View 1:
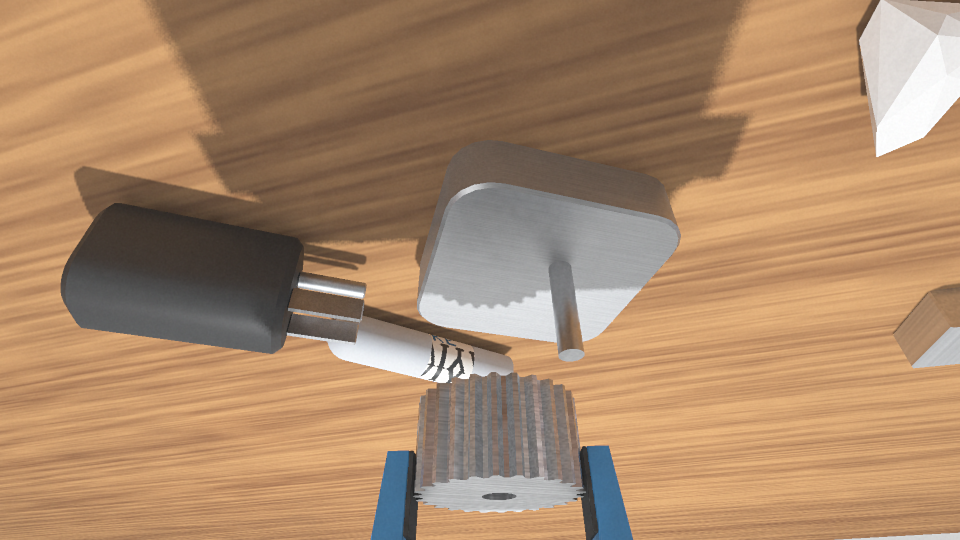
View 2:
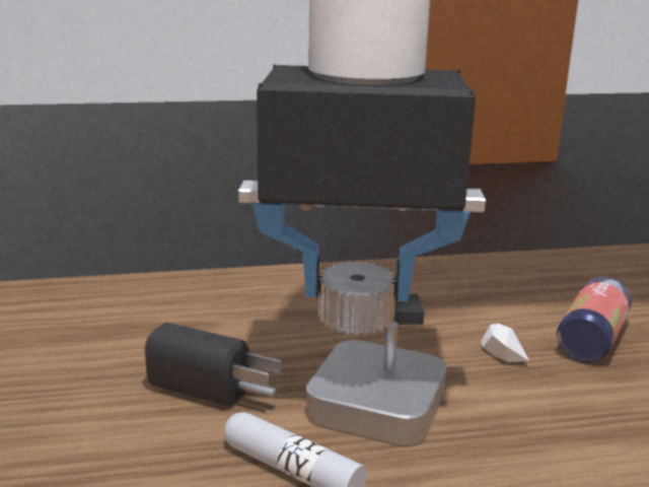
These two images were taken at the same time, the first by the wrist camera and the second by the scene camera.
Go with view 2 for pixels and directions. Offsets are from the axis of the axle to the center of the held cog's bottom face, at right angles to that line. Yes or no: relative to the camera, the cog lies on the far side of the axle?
No
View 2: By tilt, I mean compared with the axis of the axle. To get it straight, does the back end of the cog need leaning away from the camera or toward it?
Away from the camera
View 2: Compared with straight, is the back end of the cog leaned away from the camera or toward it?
Toward the camera
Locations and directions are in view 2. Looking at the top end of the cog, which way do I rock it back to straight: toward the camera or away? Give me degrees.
Away from the camera, 2°
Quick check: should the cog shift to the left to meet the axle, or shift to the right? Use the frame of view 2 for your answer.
It should shift to the right.
